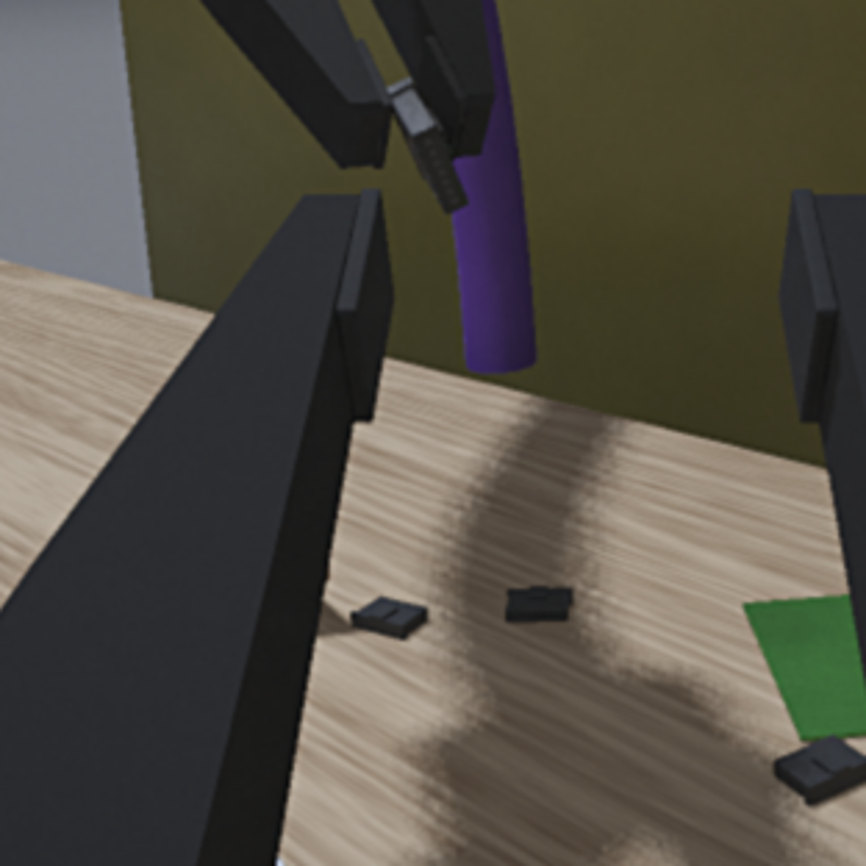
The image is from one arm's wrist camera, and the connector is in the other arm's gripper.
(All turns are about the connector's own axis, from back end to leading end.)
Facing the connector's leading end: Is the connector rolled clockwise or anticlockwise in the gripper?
anticlockwise
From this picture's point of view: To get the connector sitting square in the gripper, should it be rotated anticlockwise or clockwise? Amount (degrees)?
clockwise, 26°
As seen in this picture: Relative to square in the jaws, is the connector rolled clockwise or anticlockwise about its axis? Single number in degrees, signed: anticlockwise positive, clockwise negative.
26
